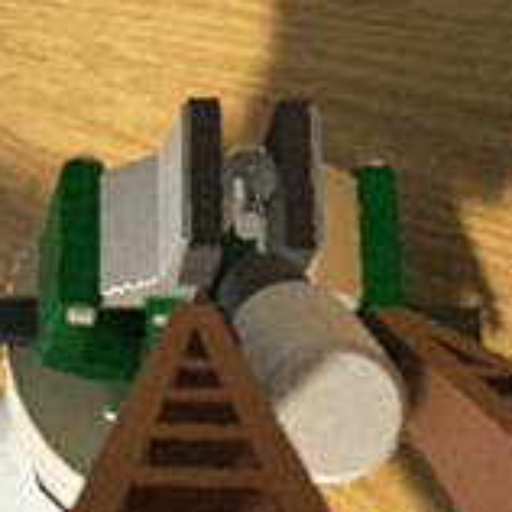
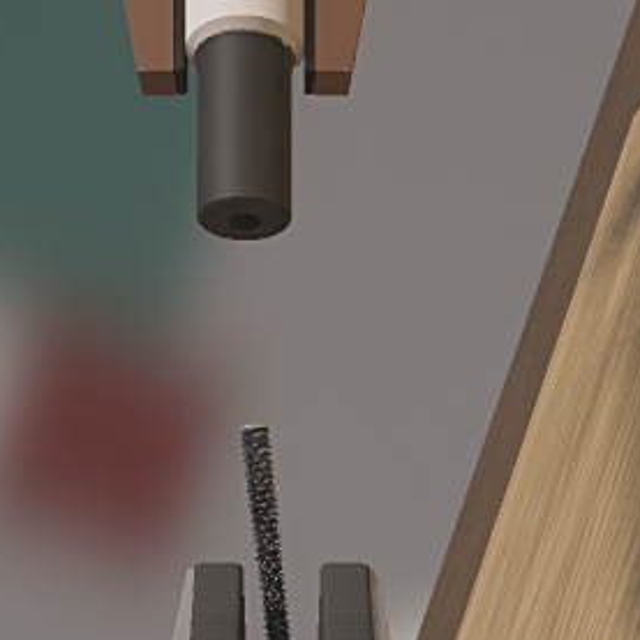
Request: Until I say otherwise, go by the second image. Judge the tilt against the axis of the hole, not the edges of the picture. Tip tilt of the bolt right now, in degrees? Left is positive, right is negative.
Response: +7°
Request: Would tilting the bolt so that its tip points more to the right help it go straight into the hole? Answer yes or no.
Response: yes
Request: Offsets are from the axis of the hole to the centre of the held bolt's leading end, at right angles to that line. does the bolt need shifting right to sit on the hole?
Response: no
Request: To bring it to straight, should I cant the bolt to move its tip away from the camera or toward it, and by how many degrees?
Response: Tip away from the camera, 5°
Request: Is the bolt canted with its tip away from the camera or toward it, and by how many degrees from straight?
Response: Tip toward the camera, 5°
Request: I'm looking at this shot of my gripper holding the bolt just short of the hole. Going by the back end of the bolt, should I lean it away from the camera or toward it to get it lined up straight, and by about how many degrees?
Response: Toward the camera, 5°
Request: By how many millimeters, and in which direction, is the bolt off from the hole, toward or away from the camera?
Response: 4 mm away from the camera
